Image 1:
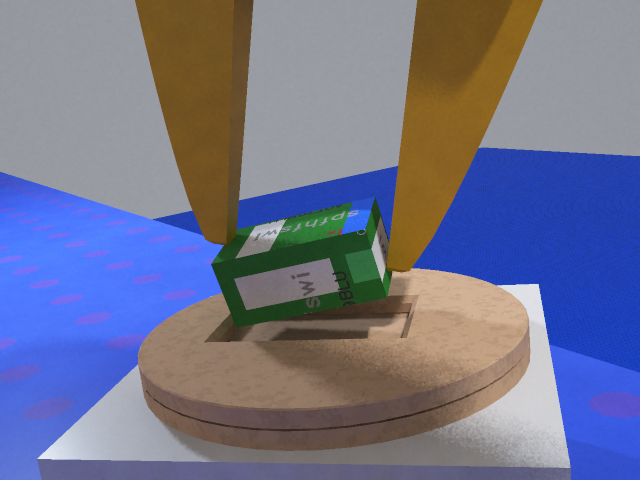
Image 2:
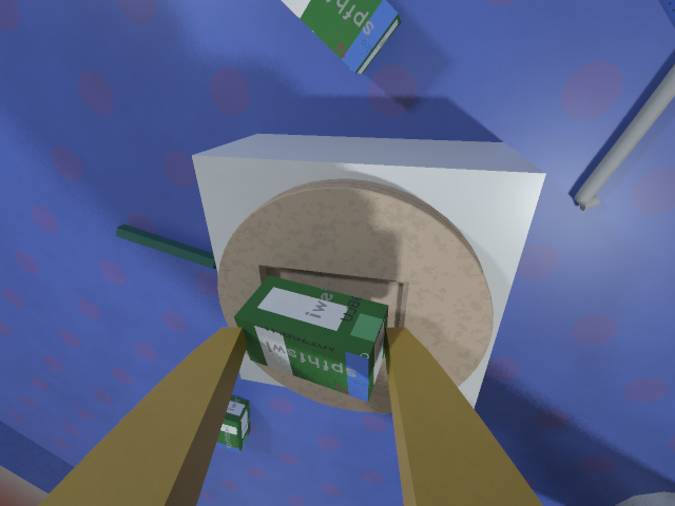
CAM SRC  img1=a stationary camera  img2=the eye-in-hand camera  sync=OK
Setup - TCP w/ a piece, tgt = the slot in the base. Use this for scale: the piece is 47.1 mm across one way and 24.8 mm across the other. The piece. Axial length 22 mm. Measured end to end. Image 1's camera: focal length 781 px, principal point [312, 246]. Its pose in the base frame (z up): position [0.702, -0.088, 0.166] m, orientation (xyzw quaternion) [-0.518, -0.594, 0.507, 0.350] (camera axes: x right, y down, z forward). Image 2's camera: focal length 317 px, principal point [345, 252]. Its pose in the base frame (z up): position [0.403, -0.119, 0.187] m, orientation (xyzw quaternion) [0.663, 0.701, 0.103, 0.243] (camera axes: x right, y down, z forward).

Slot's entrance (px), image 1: [315, 317]
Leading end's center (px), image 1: [317, 293]
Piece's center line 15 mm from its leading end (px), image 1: [301, 250]
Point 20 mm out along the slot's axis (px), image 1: [308, 253]
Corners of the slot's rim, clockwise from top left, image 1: [245, 302], [412, 296], [400, 335], [212, 339]
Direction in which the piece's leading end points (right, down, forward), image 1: [0.31, 0.88, 0.35]
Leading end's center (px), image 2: [327, 312]
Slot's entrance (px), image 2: [331, 311]
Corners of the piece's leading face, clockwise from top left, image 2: [269, 275], [388, 305], [386, 349], [280, 318]
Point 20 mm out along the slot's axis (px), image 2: [317, 346]
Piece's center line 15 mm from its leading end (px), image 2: [310, 343]
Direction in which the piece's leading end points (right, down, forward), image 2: [0.37, -0.58, 0.73]
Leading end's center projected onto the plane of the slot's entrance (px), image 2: [331, 302]
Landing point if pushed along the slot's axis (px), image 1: [319, 312]
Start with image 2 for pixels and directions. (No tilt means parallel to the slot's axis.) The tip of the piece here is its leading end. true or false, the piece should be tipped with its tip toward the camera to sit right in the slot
false
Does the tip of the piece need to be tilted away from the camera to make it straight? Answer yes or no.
yes
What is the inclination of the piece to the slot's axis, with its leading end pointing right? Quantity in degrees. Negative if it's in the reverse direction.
6
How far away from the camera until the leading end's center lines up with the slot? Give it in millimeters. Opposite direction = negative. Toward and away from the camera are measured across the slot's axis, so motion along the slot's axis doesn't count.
4
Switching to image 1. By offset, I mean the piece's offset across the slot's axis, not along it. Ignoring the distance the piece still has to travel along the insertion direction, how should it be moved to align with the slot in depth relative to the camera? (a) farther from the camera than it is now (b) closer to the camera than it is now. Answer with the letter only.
b
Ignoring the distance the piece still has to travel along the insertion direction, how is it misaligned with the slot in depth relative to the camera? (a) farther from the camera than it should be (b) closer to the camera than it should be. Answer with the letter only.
a
